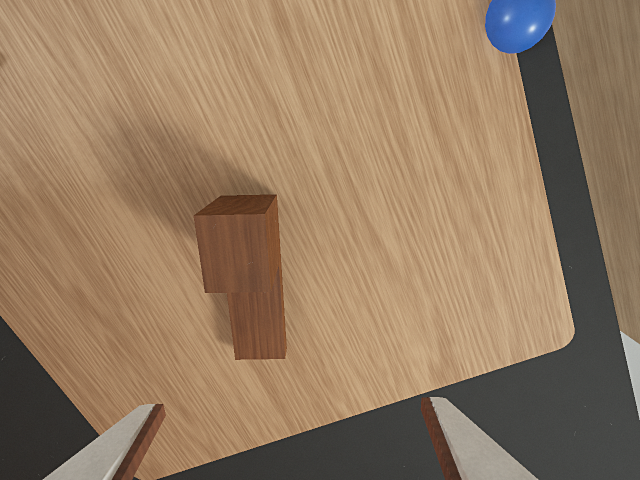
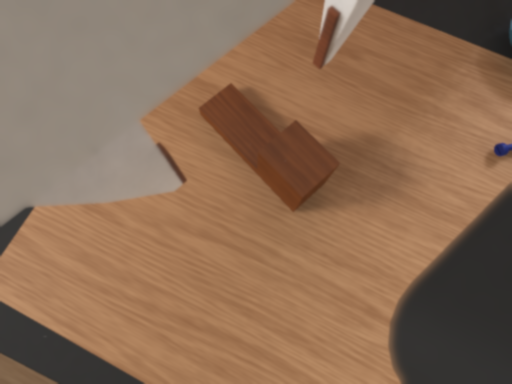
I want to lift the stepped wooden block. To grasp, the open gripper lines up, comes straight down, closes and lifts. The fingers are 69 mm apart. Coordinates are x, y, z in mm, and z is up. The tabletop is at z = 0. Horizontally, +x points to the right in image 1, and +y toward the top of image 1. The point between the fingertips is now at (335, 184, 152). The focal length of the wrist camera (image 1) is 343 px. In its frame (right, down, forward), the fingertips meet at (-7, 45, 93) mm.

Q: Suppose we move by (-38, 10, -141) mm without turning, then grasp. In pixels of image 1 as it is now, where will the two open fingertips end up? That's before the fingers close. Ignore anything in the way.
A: (196, 224) and (302, 221)

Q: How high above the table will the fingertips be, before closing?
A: 10 mm

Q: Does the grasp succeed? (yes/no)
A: yes

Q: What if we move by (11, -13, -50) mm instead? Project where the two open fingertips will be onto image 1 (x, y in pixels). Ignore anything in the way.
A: (245, 339) and (410, 335)

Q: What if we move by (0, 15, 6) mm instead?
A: (145, 379) and (433, 372)

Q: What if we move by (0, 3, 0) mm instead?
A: (163, 398) and (421, 392)

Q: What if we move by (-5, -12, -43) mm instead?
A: (202, 347) and (374, 343)

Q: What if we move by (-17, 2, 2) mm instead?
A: (95, 409) and (357, 403)

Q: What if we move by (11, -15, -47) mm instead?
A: (246, 347) and (412, 342)

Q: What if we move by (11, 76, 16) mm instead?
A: (117, 107) and (567, 91)

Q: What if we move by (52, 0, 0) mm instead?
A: (357, 409) and (614, 402)
